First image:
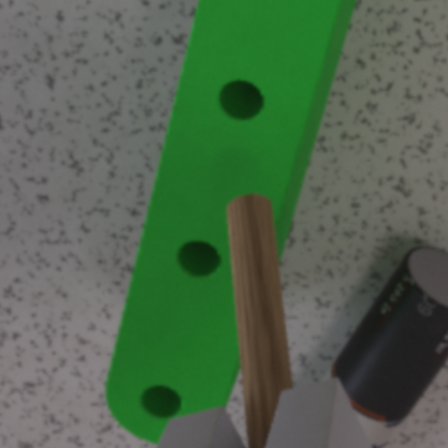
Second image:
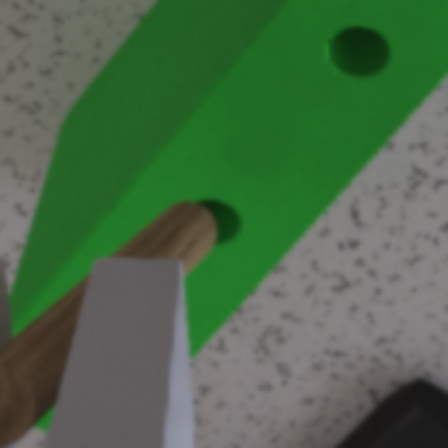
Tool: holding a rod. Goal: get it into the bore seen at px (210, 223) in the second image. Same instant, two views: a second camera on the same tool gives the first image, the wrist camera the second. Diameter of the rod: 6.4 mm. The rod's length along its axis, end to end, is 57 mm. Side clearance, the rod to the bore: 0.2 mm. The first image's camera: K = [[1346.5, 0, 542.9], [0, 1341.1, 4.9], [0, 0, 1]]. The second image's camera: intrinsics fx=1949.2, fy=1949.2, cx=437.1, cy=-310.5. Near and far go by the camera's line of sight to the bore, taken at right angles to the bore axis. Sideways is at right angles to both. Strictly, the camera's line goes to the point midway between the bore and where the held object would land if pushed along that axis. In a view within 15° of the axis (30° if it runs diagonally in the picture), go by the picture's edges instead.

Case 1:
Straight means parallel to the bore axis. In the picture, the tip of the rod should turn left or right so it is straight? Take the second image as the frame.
left
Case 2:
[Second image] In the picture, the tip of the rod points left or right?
right
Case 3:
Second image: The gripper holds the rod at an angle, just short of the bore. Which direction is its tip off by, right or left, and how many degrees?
Right, 12 degrees
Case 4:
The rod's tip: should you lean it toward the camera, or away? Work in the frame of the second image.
toward
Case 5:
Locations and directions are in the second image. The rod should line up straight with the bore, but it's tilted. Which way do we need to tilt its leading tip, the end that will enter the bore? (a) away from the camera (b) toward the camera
b
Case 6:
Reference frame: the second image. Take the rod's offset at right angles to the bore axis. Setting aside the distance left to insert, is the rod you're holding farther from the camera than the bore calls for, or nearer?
Nearer
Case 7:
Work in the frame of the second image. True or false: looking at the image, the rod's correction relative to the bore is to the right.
True
